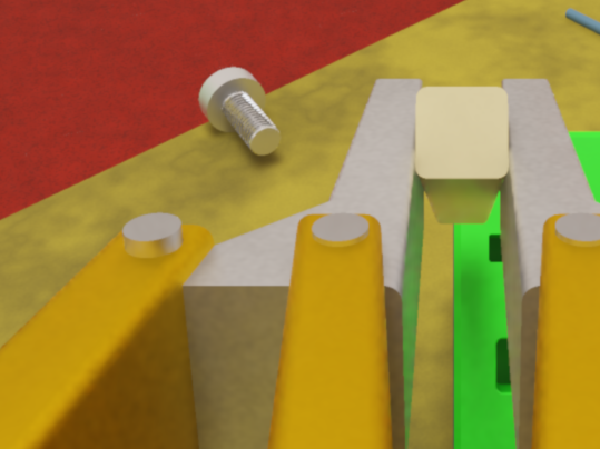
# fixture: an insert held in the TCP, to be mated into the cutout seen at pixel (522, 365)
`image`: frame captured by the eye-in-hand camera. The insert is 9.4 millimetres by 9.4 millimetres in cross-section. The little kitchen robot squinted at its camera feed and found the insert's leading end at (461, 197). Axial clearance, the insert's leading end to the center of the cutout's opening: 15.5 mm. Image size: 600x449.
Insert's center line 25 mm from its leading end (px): (461, 184)
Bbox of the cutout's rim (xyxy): [495, 338, 548, 393]
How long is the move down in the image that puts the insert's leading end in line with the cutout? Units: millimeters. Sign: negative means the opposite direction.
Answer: 30.2
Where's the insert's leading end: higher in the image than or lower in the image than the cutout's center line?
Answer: Higher
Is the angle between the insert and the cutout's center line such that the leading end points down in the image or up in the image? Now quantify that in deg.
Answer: 0°
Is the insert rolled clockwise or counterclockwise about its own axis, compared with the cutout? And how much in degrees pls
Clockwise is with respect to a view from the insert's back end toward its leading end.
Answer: 0°
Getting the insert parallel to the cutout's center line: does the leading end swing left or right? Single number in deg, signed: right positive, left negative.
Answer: 0
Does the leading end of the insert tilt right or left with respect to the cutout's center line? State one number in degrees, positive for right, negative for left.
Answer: 0
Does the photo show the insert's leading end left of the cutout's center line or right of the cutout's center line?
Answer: Left
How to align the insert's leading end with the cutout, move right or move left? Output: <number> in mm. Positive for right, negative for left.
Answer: 11.2
